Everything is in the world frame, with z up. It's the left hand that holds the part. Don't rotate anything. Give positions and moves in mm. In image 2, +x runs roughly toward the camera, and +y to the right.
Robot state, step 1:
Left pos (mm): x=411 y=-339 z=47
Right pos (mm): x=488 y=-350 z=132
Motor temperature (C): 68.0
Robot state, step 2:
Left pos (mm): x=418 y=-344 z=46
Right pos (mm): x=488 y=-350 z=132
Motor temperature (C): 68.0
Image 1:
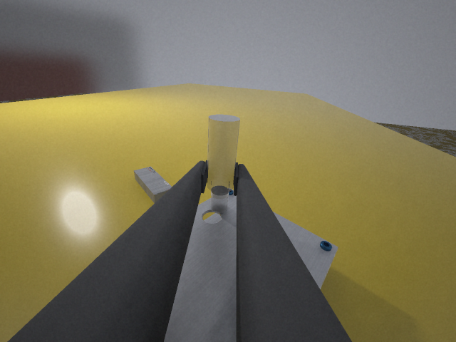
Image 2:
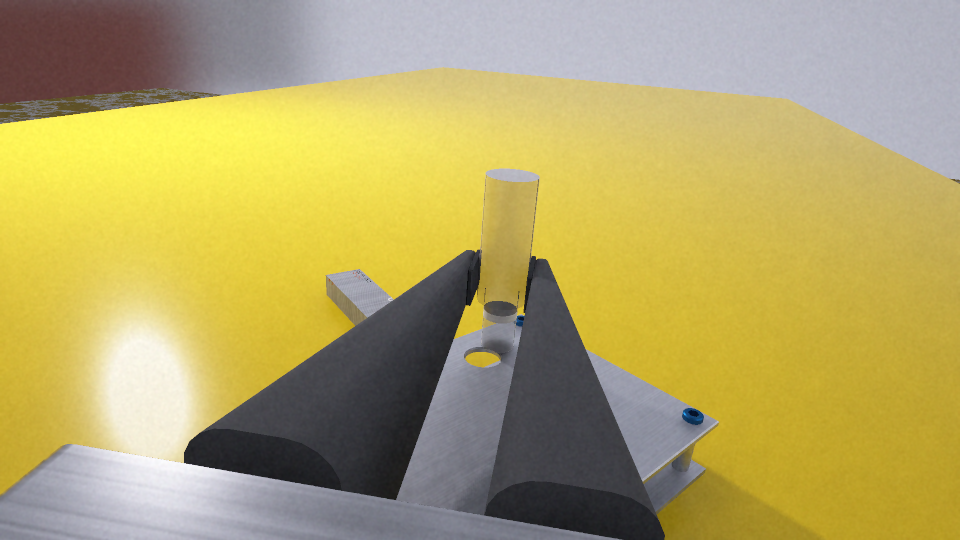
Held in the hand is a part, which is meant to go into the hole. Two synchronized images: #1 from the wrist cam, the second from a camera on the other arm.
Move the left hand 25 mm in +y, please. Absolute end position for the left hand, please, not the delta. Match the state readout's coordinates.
x=418 y=-319 z=46
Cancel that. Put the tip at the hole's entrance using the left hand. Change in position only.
x=8 y=-4 z=0
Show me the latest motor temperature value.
68.0 C
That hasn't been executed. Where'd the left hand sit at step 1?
x=411 y=-339 z=47
